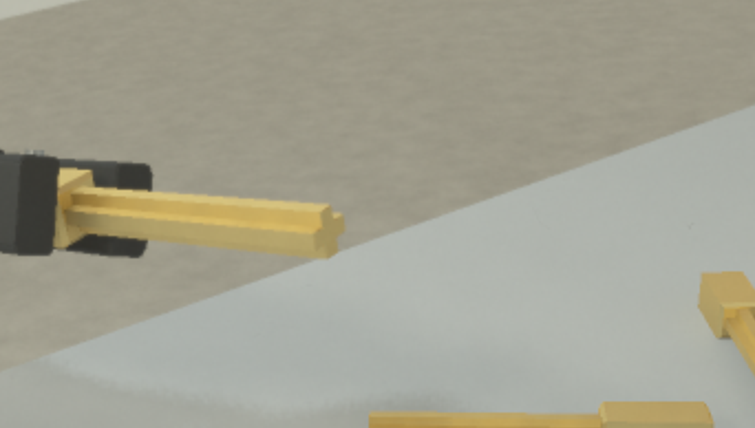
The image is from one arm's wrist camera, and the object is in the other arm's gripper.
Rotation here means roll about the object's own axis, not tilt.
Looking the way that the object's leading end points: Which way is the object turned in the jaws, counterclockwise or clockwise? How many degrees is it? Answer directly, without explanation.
24° clockwise
